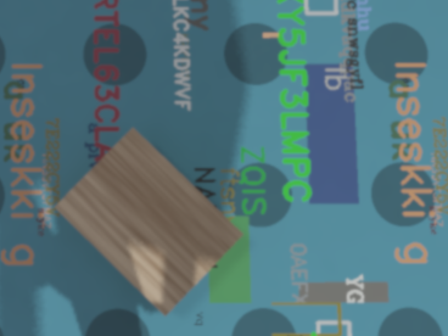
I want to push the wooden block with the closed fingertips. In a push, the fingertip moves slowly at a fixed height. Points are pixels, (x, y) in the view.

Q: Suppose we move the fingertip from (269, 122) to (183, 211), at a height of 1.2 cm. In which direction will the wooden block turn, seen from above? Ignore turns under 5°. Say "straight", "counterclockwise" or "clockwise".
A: clockwise
